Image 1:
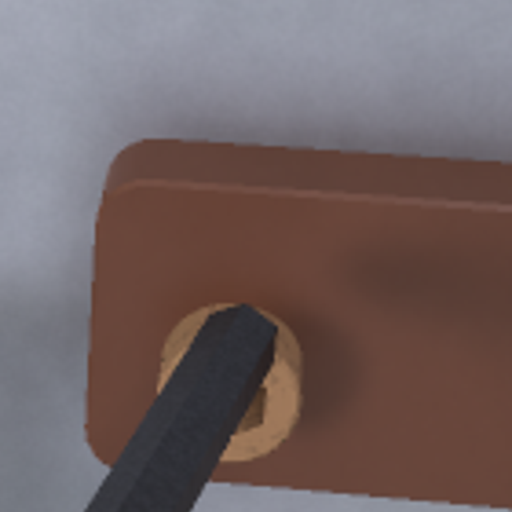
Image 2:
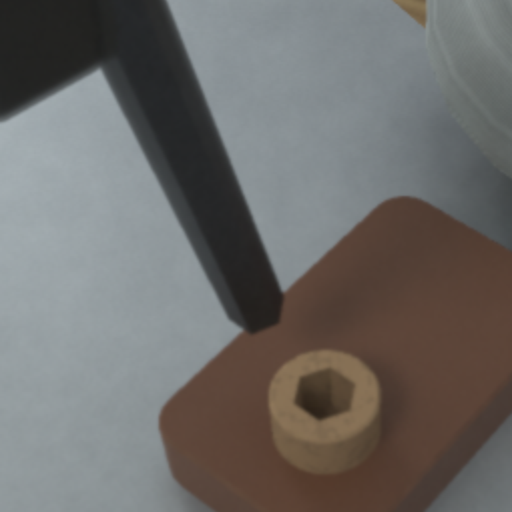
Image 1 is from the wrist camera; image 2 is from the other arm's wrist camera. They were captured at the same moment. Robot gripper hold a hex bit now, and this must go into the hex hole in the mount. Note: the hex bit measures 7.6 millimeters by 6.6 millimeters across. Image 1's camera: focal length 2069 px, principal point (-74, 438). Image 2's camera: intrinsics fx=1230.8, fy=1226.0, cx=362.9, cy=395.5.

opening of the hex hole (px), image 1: (228, 403)
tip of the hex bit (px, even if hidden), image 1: (243, 335)
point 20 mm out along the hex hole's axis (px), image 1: (218, 507)
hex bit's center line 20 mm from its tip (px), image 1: (181, 440)
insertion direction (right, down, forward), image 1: [0.17, -0.50, 0.85]
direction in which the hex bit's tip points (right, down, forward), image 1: [0.39, -0.49, 0.78]
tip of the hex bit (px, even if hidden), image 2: (257, 309)
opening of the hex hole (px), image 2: (324, 393)
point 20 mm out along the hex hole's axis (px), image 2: (319, 297)
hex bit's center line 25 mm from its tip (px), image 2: (211, 208)
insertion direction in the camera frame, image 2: [0.00, 0.56, 0.83]
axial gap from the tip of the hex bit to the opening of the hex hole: 7 mm
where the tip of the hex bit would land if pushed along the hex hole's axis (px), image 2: (261, 344)
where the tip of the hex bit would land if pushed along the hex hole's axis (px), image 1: (246, 300)
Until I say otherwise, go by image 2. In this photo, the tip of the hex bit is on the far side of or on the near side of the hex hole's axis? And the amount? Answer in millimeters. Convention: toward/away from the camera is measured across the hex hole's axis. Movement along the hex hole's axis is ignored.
9 mm to the far side
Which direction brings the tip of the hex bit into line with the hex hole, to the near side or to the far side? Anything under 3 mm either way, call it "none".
near side
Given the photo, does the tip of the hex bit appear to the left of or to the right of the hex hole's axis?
left
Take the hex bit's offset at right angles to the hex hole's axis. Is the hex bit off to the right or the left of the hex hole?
It's off to the left.
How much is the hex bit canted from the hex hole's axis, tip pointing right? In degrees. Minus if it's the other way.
8
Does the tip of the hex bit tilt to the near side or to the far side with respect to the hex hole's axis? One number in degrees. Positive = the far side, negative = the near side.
11
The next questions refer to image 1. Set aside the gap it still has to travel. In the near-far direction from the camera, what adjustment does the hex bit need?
Move it farther from the camera.
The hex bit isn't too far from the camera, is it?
No, it isn't.
